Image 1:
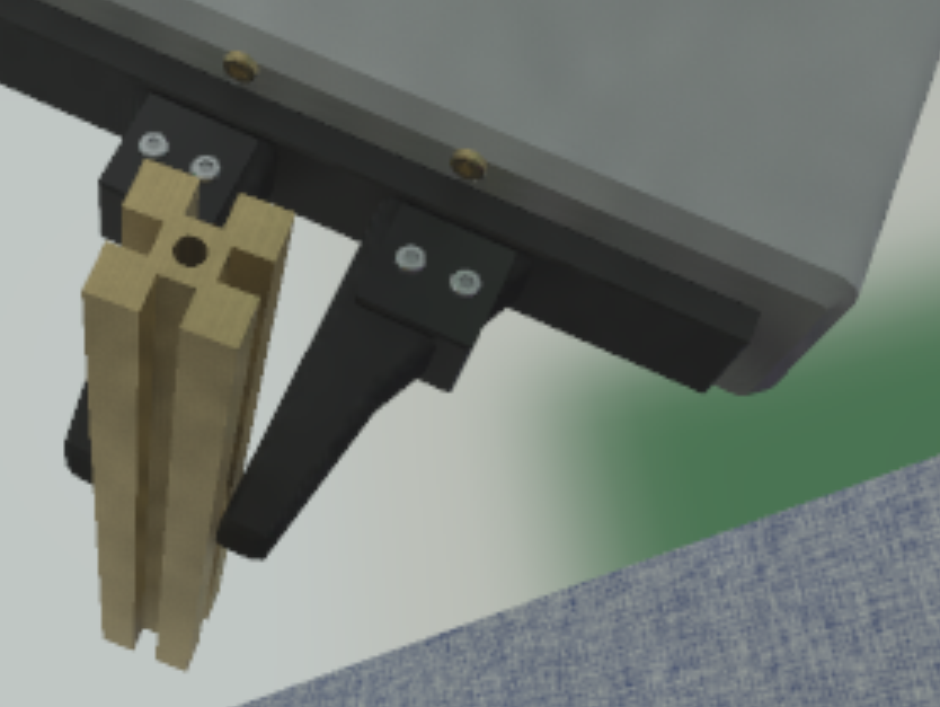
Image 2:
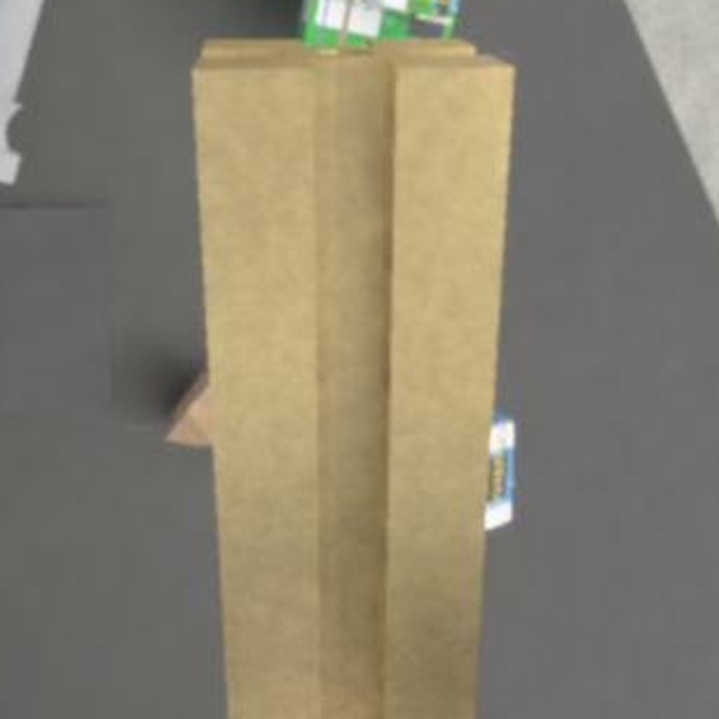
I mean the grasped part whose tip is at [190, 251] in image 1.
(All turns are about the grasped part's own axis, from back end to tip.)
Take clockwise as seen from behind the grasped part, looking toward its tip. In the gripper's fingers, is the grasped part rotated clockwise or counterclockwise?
Clockwise
